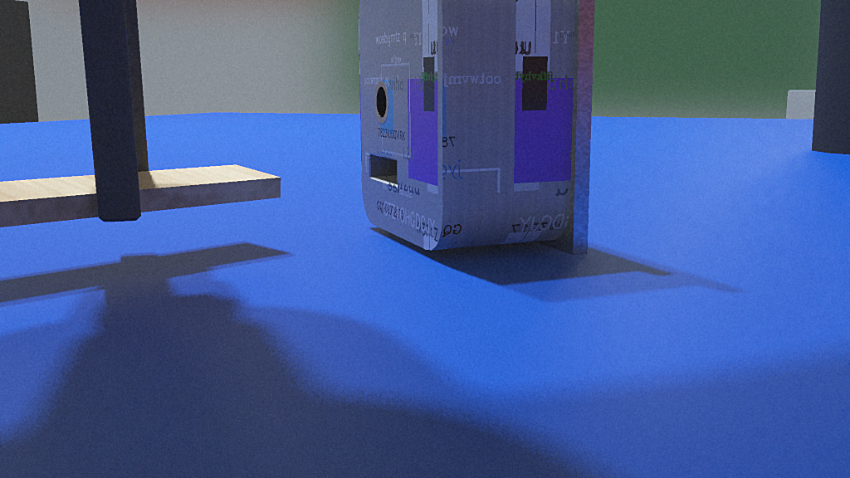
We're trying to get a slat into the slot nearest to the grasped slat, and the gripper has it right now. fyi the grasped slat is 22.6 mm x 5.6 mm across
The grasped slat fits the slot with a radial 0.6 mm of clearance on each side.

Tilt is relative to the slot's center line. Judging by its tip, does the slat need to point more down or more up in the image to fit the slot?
down
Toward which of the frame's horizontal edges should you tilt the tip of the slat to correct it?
Toward the bottom edge
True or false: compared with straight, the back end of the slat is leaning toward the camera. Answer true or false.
true
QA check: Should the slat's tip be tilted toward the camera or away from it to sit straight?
The tip should be tilted 21° toward the camera.
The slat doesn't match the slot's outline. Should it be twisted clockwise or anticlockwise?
anticlockwise
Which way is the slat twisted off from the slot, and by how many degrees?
Clockwise, 5°
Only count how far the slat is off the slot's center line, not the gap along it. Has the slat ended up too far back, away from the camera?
Yes
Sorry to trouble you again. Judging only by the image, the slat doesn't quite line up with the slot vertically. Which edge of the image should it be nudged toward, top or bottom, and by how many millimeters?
Top, 1.6 mm
